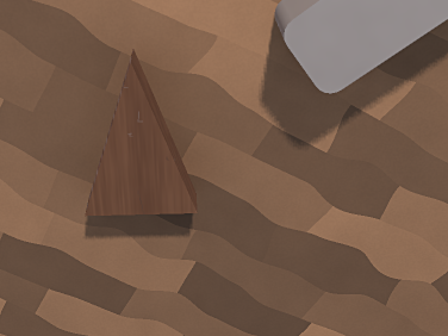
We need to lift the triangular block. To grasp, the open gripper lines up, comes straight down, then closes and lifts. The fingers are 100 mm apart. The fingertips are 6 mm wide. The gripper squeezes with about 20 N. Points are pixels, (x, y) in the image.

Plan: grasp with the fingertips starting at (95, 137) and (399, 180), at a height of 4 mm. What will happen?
It's held firmly, and lifts cleanly.
